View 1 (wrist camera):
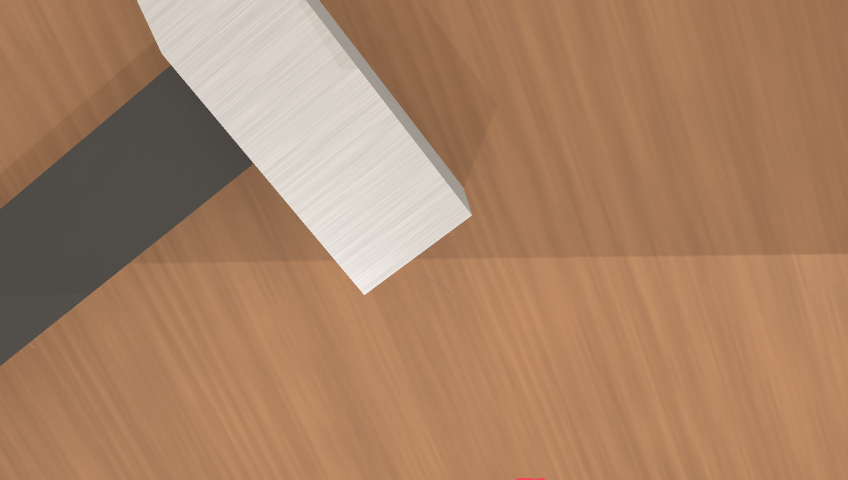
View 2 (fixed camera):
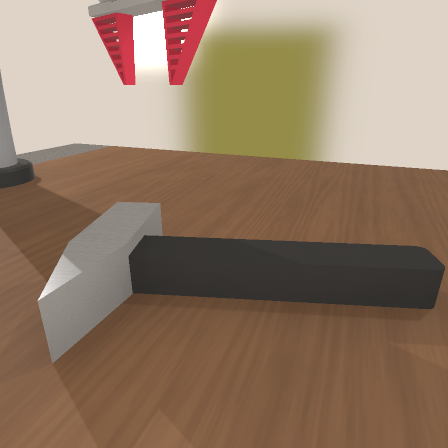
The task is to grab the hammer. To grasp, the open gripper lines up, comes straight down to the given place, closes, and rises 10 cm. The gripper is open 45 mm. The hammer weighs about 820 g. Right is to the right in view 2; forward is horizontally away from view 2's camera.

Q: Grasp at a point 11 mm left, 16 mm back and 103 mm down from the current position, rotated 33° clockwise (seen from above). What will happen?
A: A finger hits the hammer on the way in.
